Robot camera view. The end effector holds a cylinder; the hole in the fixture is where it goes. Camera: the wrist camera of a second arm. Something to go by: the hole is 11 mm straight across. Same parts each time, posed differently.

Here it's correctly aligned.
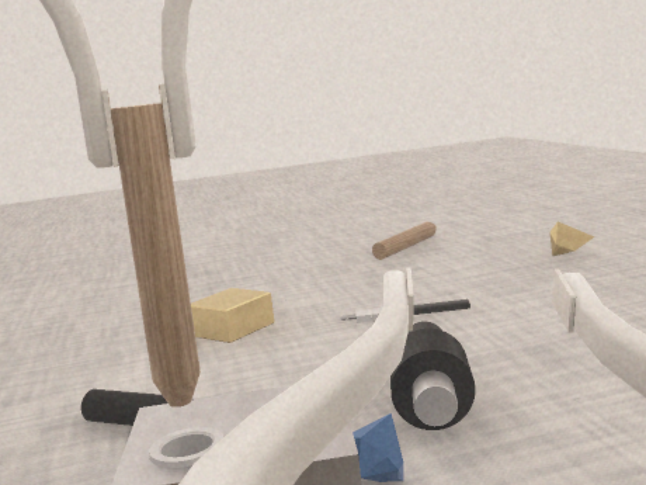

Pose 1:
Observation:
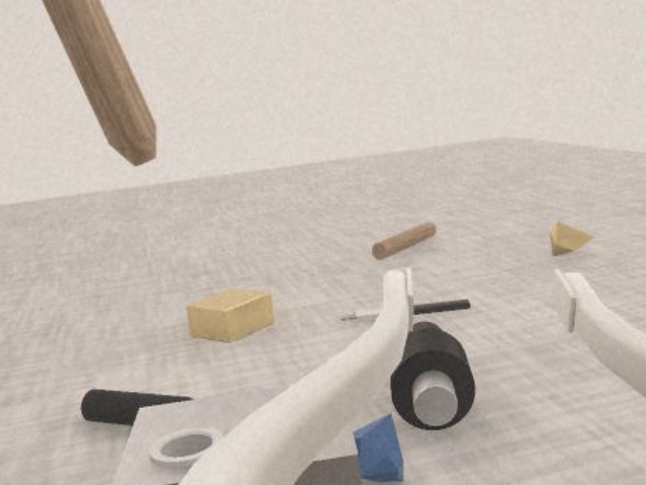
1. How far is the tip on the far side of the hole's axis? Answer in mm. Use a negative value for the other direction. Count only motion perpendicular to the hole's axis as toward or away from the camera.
-0.1
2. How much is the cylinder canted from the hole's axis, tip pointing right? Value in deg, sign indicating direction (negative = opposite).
15.7
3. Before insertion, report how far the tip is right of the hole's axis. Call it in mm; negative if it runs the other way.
0.1
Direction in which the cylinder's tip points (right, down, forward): [0.36, 0.91, 0.22]

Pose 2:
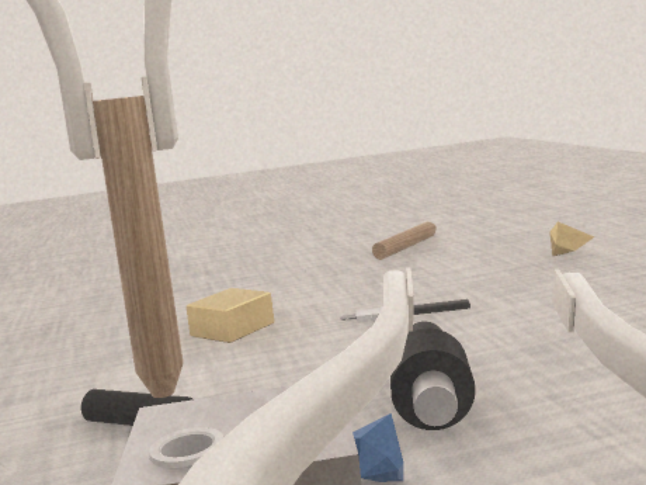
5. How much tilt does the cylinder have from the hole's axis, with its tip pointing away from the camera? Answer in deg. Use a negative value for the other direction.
0.0
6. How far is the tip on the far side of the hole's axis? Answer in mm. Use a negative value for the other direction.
2.3
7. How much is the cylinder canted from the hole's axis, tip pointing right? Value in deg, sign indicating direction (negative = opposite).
0.0
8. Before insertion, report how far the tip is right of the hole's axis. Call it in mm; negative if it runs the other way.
-3.2
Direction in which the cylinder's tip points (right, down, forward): [0.10, 0.98, 0.17]

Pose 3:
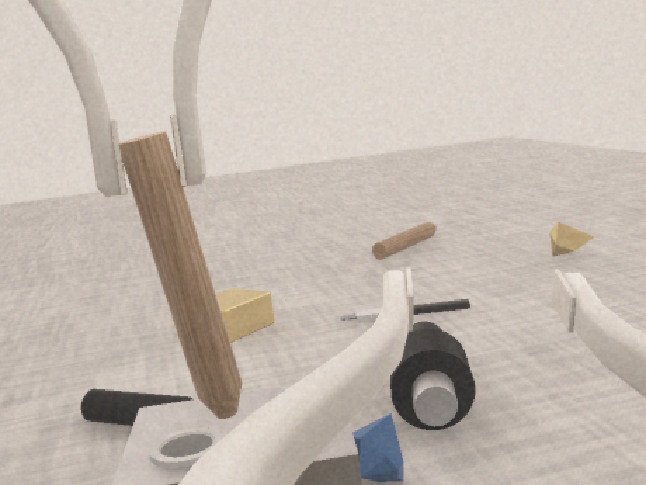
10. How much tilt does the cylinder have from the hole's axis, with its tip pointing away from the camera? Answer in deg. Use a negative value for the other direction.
0.5
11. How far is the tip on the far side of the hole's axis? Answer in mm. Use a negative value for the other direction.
3.2
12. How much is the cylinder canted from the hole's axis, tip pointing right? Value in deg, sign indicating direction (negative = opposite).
8.6
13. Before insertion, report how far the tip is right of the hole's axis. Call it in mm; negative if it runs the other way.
9.5
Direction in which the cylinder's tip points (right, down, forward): [0.24, 0.95, 0.21]

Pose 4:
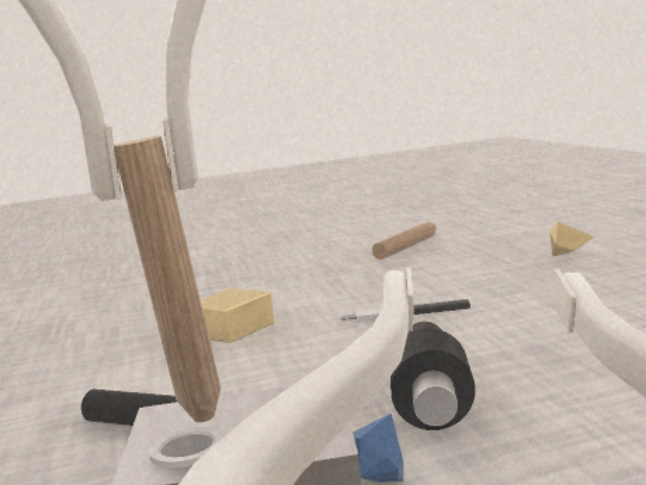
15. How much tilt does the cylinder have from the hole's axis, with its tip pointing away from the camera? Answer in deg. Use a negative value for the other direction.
0.4
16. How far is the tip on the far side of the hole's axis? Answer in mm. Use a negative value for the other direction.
6.4
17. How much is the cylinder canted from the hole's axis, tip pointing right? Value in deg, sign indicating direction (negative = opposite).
5.0
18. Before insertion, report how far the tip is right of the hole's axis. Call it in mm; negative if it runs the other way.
4.6
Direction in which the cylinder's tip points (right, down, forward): [0.18, 0.96, 0.19]

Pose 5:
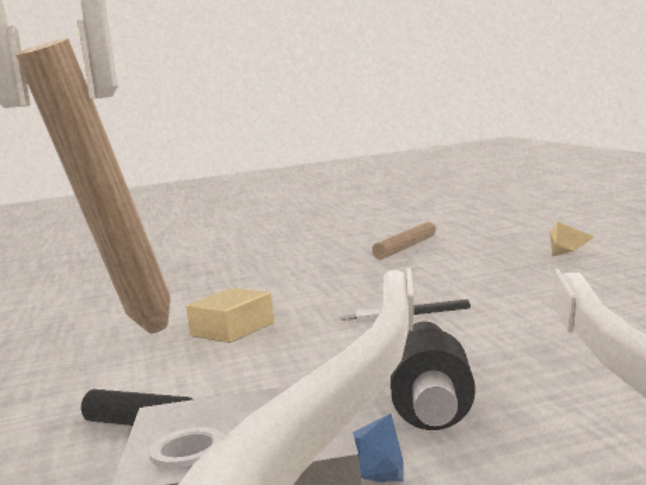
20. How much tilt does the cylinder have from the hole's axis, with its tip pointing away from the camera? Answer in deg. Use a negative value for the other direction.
9.3
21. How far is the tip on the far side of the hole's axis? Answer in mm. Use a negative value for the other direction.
6.8
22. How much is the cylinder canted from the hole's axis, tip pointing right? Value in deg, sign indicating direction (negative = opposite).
12.0
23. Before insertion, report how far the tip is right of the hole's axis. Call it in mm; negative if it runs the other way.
-2.3
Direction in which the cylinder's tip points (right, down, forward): [0.25, 0.90, 0.36]

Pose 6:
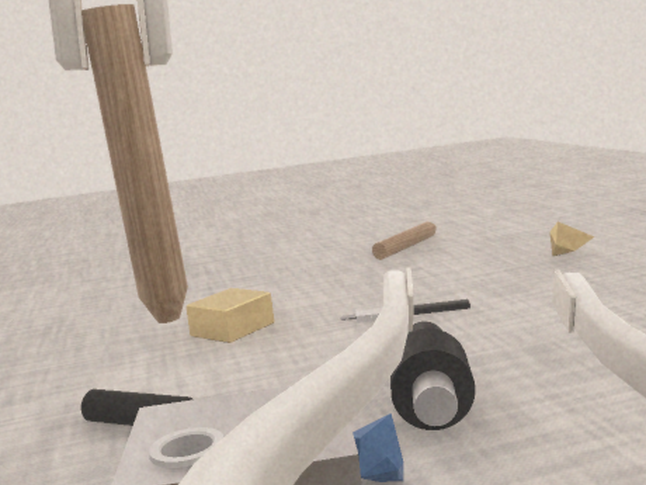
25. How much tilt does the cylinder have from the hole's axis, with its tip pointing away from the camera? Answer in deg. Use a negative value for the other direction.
0.4
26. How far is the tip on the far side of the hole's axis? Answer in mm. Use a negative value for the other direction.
-2.4
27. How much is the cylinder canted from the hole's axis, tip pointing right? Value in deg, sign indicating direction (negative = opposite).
2.5
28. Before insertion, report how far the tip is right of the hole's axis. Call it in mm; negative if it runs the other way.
0.1
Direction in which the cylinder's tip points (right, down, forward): [0.14, 0.97, 0.18]

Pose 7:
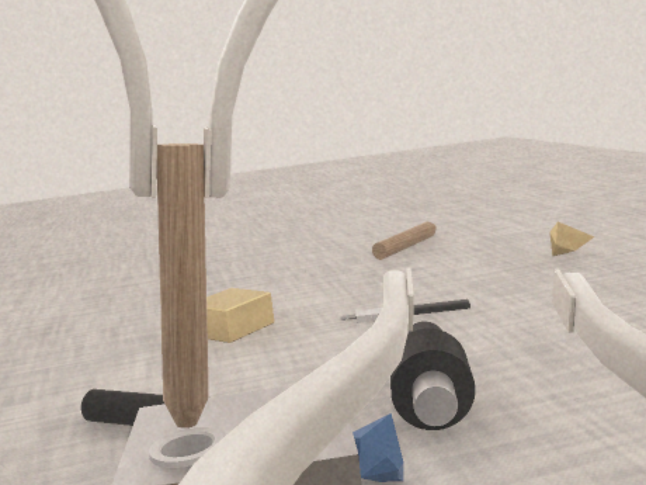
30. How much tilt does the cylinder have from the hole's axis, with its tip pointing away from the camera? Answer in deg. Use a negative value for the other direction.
-1.5
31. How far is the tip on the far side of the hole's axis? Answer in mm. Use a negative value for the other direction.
9.4
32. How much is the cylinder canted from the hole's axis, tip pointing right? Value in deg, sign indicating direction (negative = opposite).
-6.6
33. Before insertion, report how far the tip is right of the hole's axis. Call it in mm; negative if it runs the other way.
0.6
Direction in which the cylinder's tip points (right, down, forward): [0.00, 0.99, 0.11]
